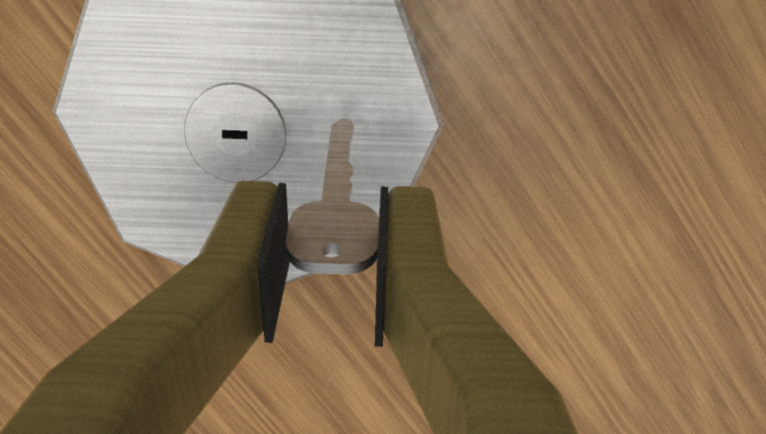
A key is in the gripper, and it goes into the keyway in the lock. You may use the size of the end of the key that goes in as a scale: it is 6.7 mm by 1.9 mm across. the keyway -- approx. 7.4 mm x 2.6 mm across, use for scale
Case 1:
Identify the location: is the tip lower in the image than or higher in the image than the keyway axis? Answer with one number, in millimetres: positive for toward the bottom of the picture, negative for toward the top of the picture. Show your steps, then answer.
Tip at [345, 121], keyway at [234, 134]
Gap along the axis ≈ 25.0 mm
Pushed straight in, it lands at [350, 102]
Its miss has a component of 32.4 px toward the top of the picture
Scale that way ≈ 3.47 px/mm
Offset = 32.4 / 3.47 = 9.3 mm
So: -9.3
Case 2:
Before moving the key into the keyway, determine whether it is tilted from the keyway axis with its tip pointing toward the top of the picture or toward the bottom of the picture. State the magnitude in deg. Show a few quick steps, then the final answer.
Tip at [345, 121]
50 mm back along its center line: [330, 264]
If it were straight, that would be at [328, 180]
The difference has a component of 90.6 px toward the bottom of the picture
At about 4.87 px/mm, that's 90.6 / 4.87 = 18.6 mm
Its back end leans asin(18.6 / 50) = 22° that way, so its tip points toward the top of the picture
So: 22° up
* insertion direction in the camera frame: [0.01, -0.35, 0.94]
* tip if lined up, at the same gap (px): [214, 157]
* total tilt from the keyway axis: 22°
